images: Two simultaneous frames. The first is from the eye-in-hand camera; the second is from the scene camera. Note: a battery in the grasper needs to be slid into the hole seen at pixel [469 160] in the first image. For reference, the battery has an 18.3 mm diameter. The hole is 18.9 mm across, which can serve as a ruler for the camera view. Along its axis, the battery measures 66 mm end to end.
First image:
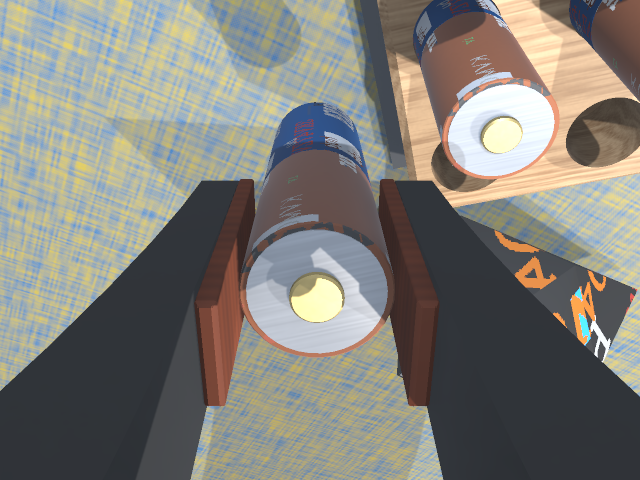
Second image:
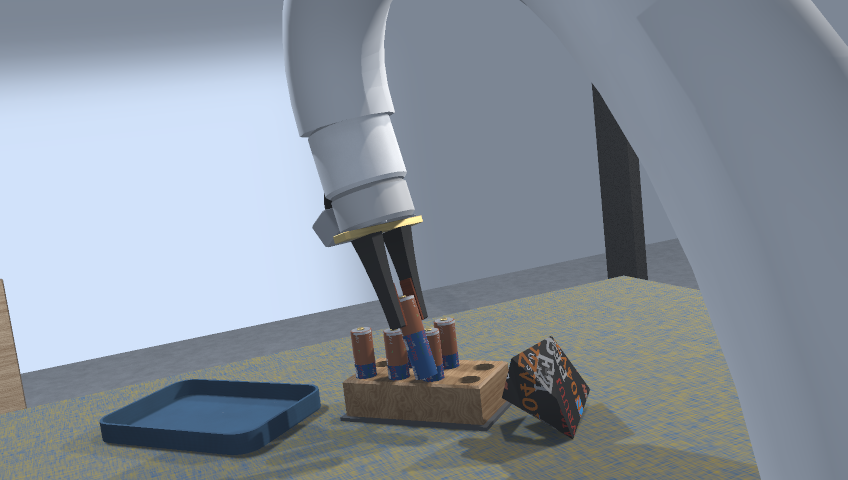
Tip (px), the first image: x=316, y=144
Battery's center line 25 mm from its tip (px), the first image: x=316, y=181
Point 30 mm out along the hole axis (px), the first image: x=496, y=238
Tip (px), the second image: x=427, y=376
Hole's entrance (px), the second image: x=469, y=379
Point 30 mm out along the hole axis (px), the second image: x=465, y=344
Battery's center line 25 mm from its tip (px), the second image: x=417, y=346
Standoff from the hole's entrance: 13.0 mm
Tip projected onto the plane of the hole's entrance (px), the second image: x=428, y=392
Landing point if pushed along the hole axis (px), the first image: x=317, y=115
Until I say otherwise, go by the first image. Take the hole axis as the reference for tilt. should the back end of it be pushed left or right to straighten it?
left
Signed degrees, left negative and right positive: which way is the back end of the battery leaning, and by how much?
+4.4°
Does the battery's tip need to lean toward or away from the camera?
It needs to lean toward the camera.
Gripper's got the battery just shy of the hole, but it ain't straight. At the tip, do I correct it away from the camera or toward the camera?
Toward
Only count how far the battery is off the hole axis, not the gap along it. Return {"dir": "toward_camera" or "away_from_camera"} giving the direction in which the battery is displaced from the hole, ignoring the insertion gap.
{"dir": "toward_camera"}
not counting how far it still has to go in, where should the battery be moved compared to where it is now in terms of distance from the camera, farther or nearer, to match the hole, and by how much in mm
farther, 20.3 mm
